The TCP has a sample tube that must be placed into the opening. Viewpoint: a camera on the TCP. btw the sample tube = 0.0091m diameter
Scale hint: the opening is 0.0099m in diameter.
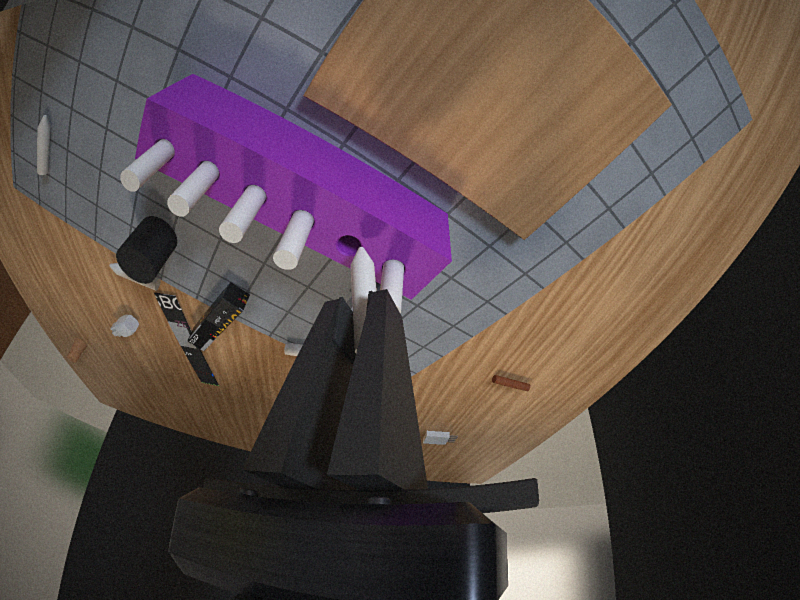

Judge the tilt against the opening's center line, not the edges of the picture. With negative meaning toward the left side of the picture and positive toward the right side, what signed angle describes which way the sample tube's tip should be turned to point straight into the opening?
+12°
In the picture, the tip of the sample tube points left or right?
left
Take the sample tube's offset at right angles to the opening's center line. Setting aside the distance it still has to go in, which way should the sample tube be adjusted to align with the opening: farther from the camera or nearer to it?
Farther
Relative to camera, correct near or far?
Far
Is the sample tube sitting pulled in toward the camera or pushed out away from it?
Pulled in toward the camera, 3.6 mm.
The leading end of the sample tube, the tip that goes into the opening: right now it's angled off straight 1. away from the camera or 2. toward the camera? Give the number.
2
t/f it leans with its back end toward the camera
false
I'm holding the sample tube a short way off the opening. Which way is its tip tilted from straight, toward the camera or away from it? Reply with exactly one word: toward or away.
toward
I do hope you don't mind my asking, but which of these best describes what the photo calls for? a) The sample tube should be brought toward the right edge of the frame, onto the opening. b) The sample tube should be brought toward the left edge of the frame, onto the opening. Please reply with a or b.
b
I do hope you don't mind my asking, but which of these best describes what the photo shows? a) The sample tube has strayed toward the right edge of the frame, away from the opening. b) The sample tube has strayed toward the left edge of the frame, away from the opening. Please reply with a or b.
a
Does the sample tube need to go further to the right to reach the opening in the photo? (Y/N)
N
